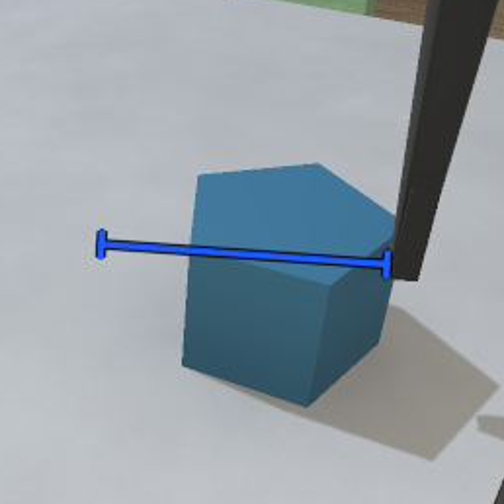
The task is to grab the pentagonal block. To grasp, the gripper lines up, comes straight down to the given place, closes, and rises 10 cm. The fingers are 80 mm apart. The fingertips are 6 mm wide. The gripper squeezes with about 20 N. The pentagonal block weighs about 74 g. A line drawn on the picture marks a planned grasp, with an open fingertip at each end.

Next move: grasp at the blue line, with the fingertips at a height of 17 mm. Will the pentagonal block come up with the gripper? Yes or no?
Yes
